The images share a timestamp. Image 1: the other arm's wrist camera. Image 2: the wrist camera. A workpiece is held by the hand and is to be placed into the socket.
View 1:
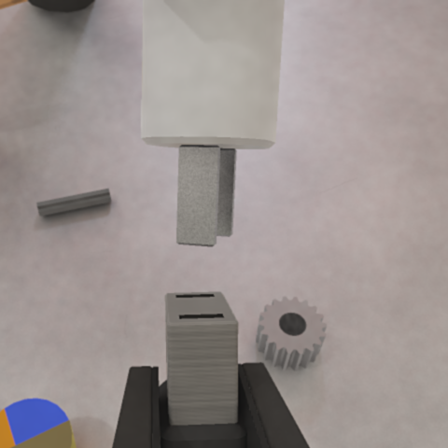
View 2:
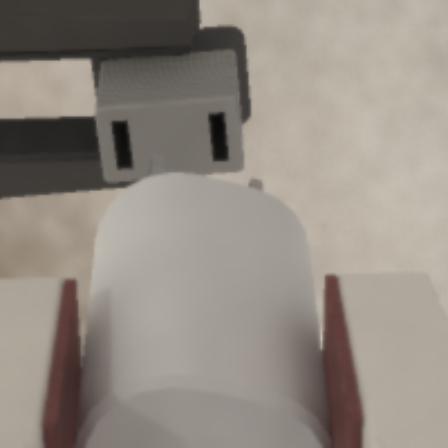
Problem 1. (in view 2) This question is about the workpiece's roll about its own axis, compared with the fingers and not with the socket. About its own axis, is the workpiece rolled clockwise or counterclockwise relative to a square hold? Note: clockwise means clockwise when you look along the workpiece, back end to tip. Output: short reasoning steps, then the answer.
Across its tip, its midline runs from (146, 174) to (255, 200)
Square in the fingers, that would run from (145, 187) to (257, 186)
So it's rolled about 16° clockwise
So: Clockwise
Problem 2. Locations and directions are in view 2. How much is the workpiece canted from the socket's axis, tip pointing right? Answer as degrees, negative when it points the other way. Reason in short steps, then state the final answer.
Tip at (201, 187)
50 mm back along its center line: (203, 432)
If it were straight, that would be at (204, 413)
The difference has a component of 0.6 px left
At about 10.14 px/mm, that's 0.6 / 10.14 = 0.1 mm
Its back end leans asin(0.1 / 50) = 0° that way
So: 0
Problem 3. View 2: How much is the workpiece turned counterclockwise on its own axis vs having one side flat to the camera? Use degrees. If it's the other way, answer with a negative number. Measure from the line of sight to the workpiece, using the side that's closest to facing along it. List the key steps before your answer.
Across its tip, its midline runs from (146, 174) to (255, 200)
Square to the camera, that would run from (144, 187) to (257, 187)
So it's rolled about 16° clockwise
So: -16
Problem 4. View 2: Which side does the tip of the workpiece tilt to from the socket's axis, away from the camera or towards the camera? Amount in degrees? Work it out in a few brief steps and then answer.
If it were straight, the workpiece would be seen about 26° from end-on
It's seen about 29° from end-on
Its back end leans 29 - 26 = 3° away from the camera, so its tip points towards the camera
So: 3 degrees towards
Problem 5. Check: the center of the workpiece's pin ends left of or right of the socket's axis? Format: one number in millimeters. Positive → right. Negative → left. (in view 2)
4.0
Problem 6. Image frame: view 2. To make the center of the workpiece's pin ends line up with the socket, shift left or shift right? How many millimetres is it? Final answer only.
4.0 mm left
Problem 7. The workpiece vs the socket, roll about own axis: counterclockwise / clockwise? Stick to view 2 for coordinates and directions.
Clockwise
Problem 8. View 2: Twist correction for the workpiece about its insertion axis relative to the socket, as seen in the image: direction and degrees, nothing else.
counterclockwise 21°
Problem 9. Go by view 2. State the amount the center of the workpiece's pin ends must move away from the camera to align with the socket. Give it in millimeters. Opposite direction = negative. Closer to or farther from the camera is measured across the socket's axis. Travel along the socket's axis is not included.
-1.5
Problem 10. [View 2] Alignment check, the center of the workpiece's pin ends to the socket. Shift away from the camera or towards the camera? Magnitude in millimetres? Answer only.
1.5 mm towards
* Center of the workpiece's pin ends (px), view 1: (206, 240)
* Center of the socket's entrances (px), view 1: (197, 305)
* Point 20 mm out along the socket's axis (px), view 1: (196, 186)
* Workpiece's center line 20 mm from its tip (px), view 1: (210, 120)
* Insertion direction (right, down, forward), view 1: [0.02, 0.98, 0.19]
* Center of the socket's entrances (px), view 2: (170, 141)
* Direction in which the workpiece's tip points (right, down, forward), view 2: [-0.04, -0.55, 0.83]
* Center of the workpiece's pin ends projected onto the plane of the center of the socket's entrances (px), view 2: (200, 151)
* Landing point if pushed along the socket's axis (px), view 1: (206, 299)
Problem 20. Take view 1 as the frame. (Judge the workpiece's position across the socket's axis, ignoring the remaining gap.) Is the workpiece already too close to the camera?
No
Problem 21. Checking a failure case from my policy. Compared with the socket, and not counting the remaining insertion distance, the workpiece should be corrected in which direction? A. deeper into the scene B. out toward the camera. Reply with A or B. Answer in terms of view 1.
B
